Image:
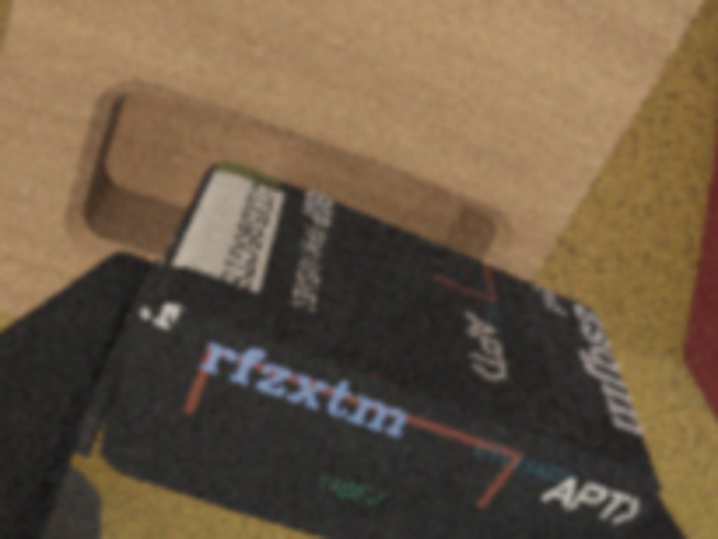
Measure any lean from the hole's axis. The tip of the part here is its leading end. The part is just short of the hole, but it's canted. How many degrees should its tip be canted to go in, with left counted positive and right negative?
+5.1°

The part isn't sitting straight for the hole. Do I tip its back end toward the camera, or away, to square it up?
Away

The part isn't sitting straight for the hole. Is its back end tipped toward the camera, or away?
Toward

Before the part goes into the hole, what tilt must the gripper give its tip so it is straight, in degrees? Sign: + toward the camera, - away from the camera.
+2.4°

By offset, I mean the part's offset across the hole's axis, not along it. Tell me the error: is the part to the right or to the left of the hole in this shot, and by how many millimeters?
To the right, 11.2 millimeters

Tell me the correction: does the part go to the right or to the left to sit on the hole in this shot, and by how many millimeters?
To the left, 11.2 millimeters

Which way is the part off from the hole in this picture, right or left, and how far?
Right, 11.2 mm

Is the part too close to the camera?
No.

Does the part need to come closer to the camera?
Yes.

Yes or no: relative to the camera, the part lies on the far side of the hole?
Yes
